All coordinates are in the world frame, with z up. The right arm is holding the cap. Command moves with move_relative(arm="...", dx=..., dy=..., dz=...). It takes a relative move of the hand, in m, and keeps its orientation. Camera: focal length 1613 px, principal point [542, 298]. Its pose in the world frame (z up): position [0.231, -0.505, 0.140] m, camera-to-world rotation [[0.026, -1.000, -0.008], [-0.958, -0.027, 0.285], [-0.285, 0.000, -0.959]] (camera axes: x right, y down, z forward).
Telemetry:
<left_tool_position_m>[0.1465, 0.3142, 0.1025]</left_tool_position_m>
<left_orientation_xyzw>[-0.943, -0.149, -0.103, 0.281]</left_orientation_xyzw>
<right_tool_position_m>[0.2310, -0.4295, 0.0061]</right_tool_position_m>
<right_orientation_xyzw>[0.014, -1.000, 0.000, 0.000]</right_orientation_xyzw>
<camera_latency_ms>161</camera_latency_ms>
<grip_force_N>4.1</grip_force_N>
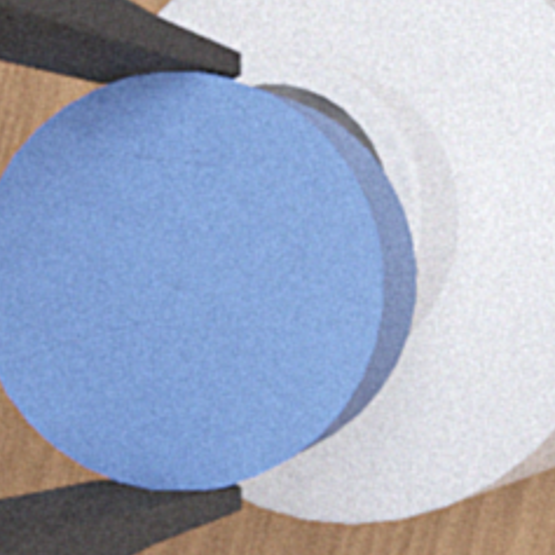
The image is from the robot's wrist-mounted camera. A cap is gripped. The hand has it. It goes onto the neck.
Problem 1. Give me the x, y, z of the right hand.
[0.2310, -0.4295, 0.0061]

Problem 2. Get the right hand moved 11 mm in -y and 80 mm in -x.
move_relative(arm="right", dx=-0.0800, dy=-0.0110, dz=0.0000)
